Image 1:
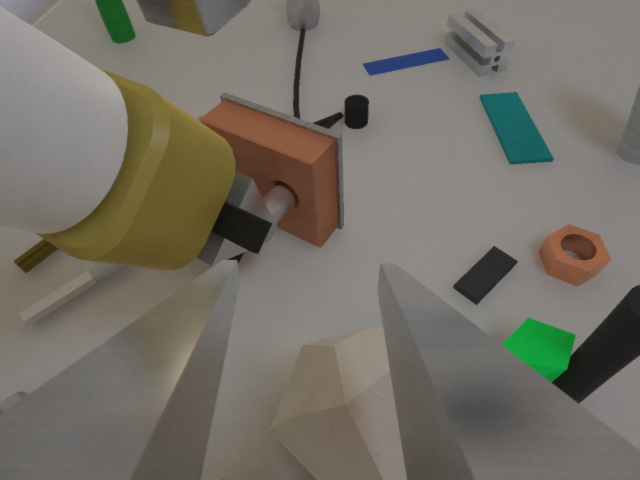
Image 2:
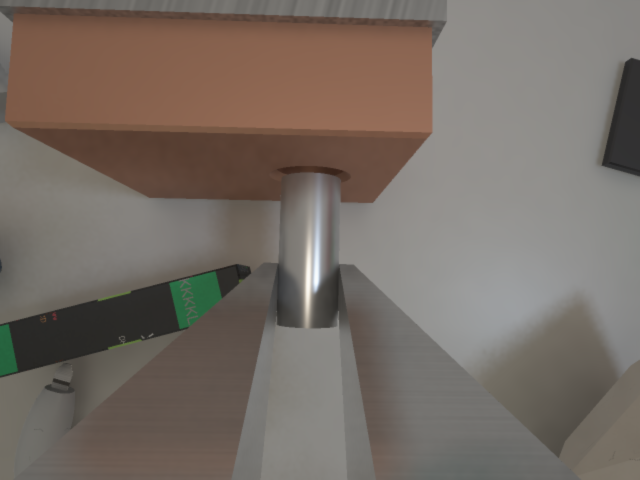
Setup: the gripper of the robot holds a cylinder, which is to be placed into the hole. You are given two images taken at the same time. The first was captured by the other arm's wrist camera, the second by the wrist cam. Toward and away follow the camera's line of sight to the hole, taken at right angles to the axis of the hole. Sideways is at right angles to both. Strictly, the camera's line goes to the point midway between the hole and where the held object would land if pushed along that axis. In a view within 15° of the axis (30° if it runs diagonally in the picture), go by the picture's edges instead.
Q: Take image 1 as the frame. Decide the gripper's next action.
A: It's lined up and straight, so guide it straight in.
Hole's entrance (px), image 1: (284, 194)
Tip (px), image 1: (284, 195)
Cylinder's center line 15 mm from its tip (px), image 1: (269, 211)
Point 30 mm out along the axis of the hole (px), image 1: (255, 226)
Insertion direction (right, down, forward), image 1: [0.54, -0.68, 0.50]
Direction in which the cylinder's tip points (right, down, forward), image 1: [0.55, -0.68, 0.50]
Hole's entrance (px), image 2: (310, 176)
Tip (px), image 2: (311, 179)
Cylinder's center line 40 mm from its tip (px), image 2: (307, 323)
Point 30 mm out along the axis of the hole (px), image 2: (308, 283)
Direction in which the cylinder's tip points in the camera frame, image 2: [0.03, -1.00, 0.09]
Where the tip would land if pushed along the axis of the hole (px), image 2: (311, 176)
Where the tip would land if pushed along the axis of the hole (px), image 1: (284, 194)
